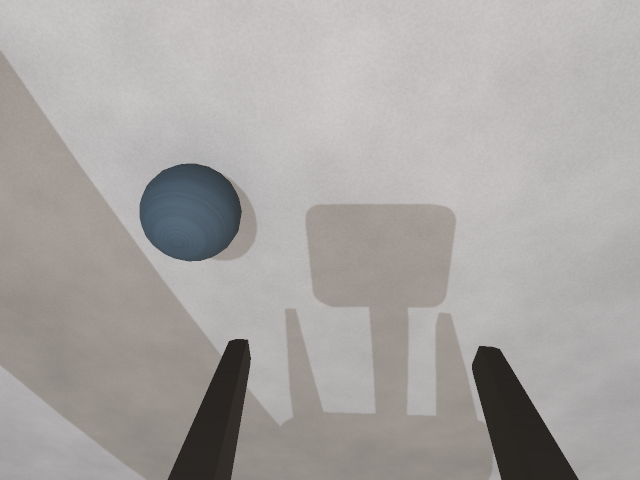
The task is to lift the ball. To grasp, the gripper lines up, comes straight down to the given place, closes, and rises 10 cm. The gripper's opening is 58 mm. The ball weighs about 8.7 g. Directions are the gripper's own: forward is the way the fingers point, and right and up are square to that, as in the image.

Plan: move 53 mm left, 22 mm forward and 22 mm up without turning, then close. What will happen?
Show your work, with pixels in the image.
Open fingertips: [58, 226] and [272, 231]
Their height above the table: 33 mm
Way in: clear.
Between the pads: nothing. They close 3 mm short of it.
Answer: The fingers miss it, and close on air.
